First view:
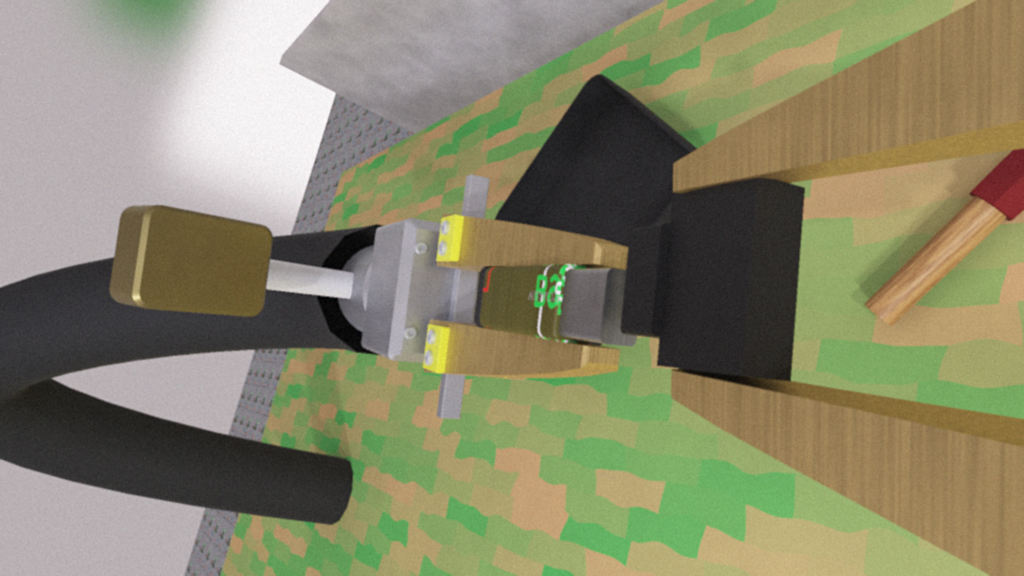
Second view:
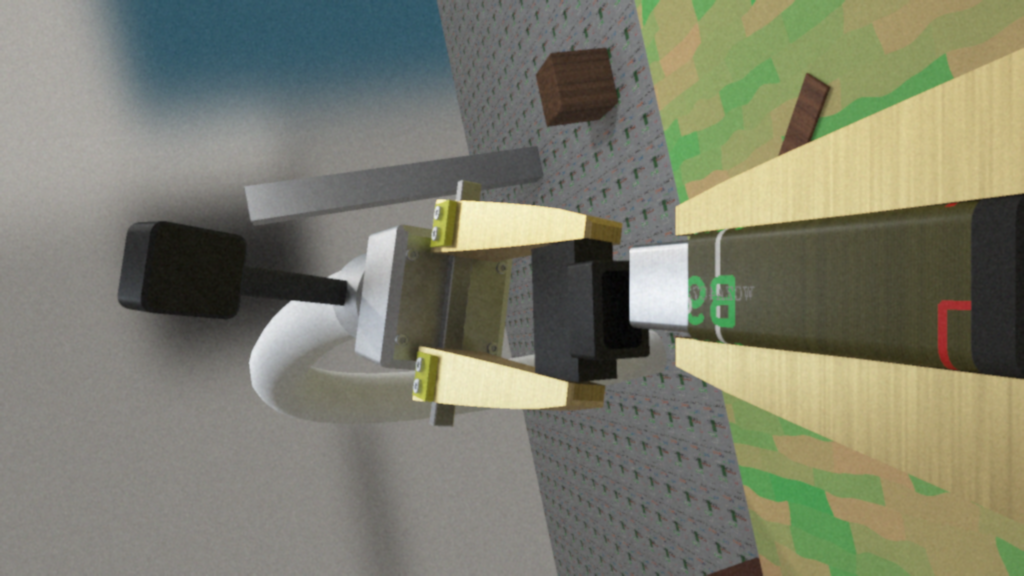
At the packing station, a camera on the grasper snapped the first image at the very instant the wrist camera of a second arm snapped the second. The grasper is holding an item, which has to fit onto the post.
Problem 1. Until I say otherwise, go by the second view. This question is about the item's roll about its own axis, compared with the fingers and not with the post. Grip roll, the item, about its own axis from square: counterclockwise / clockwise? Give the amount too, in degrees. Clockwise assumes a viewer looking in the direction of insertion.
8° clockwise
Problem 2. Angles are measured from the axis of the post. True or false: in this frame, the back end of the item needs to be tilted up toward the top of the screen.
True
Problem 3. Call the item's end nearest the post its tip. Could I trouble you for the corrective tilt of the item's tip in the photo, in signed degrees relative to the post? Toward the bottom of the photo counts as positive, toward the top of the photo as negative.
+3°
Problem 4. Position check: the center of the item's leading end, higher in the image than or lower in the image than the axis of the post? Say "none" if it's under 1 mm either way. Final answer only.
lower
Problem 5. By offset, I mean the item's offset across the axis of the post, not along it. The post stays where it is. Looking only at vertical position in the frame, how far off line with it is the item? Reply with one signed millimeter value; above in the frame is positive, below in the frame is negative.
-5.5 mm
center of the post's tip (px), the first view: (622, 307)
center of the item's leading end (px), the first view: (653, 285)
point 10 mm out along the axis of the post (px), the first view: (647, 309)
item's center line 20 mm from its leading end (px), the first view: (714, 282)
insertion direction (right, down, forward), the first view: [-0.43, -0.01, 0.90]
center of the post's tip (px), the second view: (649, 286)
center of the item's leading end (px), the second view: (622, 309)
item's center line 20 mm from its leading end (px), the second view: (578, 310)
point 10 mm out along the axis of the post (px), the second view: (624, 286)
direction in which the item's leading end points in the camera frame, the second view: [0.43, -0.04, -0.90]
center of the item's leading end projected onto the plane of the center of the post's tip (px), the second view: (650, 311)
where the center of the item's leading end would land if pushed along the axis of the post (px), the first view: (625, 285)
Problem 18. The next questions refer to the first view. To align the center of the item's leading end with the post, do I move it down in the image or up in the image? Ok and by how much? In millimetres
5.5 mm down
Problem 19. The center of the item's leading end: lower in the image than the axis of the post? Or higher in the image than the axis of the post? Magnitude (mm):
5.5 mm higher
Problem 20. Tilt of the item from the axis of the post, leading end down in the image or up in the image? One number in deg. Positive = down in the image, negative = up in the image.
3
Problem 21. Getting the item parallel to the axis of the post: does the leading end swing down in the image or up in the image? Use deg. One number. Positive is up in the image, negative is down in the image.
3
